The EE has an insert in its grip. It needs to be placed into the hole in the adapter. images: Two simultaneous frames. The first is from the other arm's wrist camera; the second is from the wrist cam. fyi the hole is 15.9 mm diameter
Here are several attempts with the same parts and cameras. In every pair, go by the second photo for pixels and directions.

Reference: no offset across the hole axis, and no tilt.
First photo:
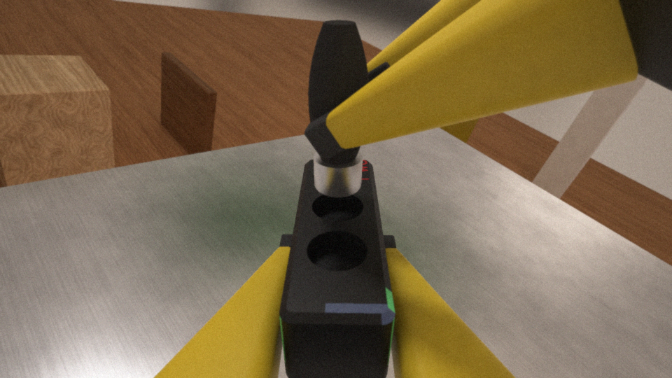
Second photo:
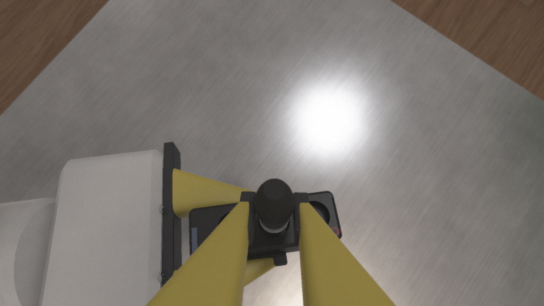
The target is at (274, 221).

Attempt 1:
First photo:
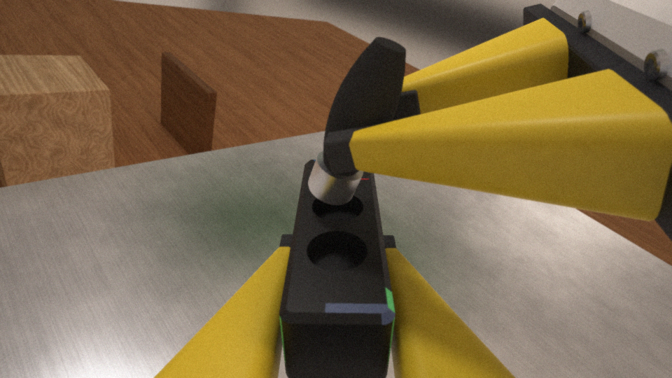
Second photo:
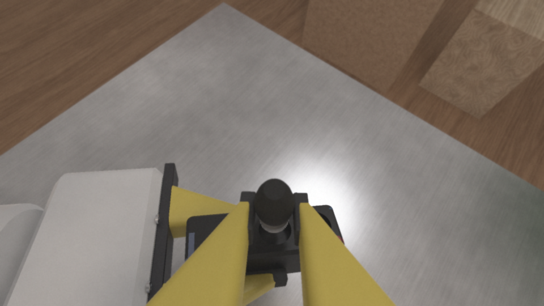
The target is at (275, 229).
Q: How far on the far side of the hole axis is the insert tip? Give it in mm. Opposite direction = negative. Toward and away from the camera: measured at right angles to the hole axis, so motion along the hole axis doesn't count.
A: 2

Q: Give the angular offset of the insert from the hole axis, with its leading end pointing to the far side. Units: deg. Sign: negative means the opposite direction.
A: 19

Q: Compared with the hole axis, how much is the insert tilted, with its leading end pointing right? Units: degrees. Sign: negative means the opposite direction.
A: 1

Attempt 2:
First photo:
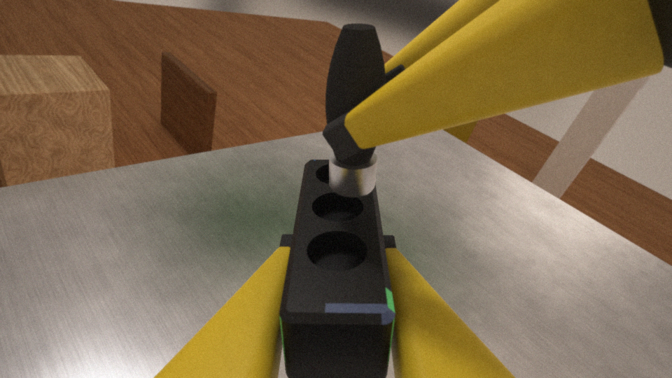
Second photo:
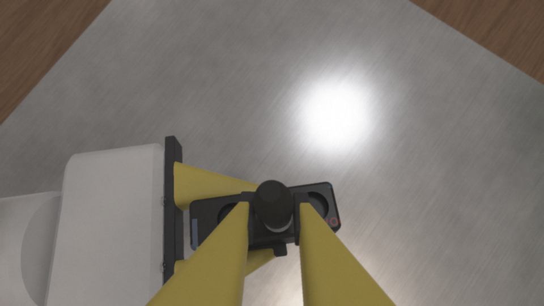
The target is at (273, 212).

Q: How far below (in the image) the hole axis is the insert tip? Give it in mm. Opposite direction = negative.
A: 4

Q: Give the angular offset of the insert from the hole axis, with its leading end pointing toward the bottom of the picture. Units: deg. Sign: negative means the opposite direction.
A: -1

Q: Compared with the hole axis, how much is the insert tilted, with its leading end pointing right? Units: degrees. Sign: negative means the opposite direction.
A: 2

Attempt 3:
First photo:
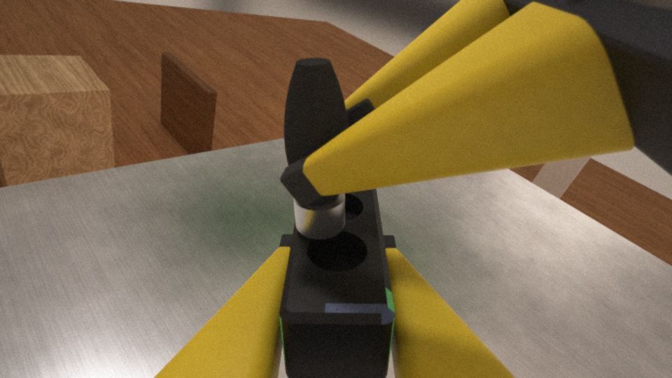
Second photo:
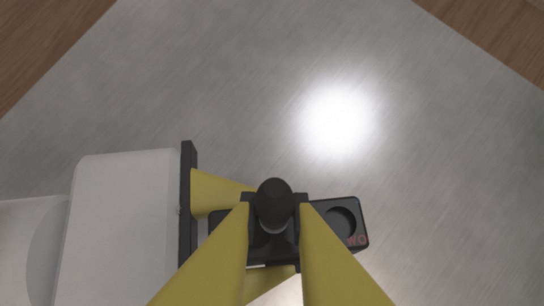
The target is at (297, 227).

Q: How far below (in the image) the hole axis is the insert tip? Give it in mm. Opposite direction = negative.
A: -4

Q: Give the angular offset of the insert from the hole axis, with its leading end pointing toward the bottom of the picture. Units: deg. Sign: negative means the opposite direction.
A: 1

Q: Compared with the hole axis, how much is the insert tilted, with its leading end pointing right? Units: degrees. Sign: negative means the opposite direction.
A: 0

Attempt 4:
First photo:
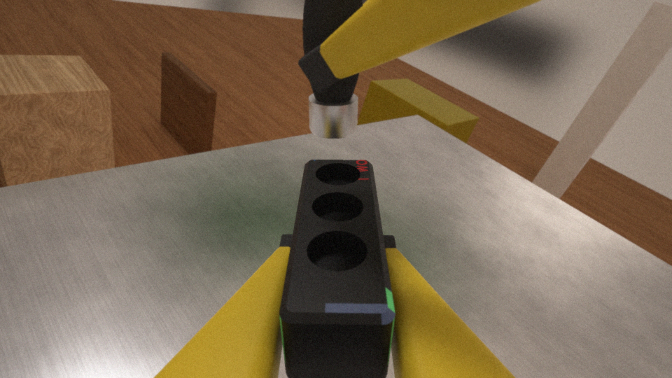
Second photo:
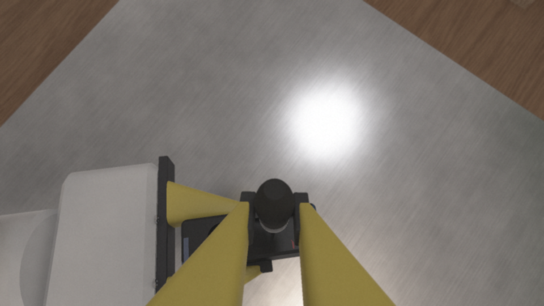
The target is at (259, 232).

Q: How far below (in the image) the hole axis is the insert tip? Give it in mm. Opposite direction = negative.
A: -3

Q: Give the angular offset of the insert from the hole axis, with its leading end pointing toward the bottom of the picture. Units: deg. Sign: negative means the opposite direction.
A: 0

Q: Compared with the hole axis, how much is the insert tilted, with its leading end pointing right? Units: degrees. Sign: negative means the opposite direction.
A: 0

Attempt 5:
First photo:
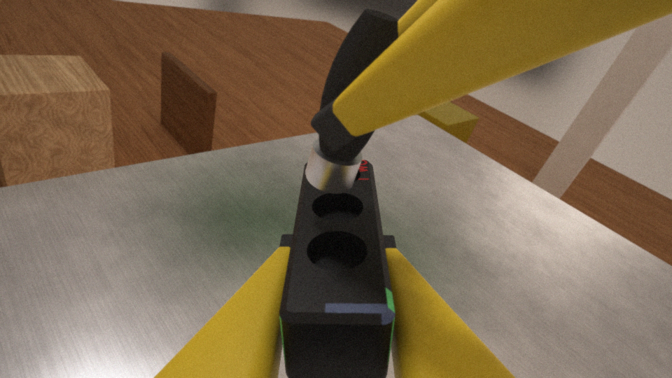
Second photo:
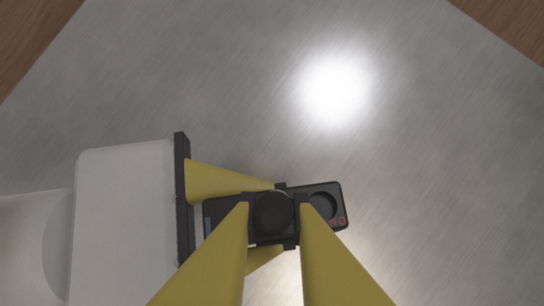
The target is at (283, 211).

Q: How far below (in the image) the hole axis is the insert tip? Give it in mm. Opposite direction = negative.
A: -2

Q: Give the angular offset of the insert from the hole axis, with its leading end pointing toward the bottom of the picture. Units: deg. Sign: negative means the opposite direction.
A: -16

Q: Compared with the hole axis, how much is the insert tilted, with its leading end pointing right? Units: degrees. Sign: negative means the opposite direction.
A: 2
